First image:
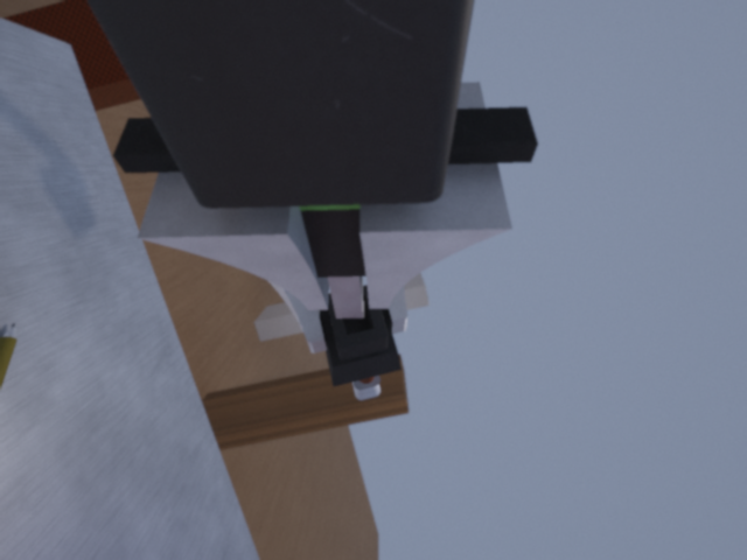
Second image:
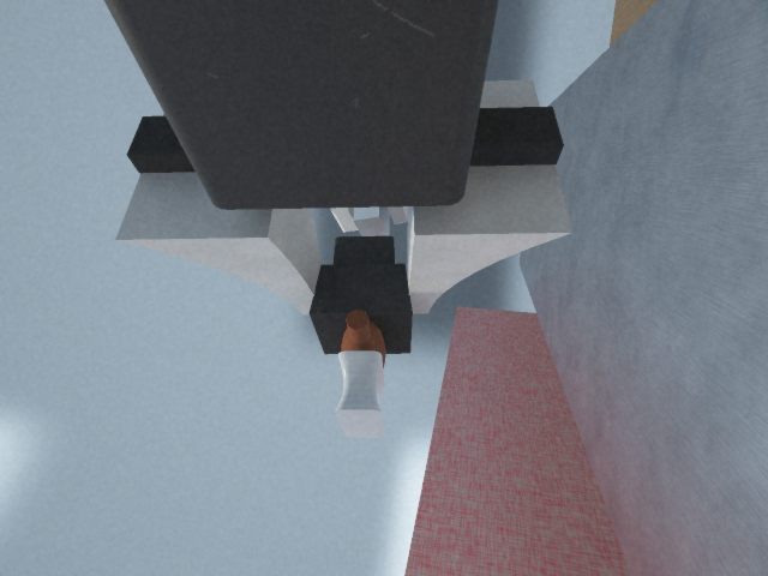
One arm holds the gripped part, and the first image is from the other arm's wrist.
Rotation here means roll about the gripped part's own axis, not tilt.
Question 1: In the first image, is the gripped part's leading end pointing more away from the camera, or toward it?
Toward
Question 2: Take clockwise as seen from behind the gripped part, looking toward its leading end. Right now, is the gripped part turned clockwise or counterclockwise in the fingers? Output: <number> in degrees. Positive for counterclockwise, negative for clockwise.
0
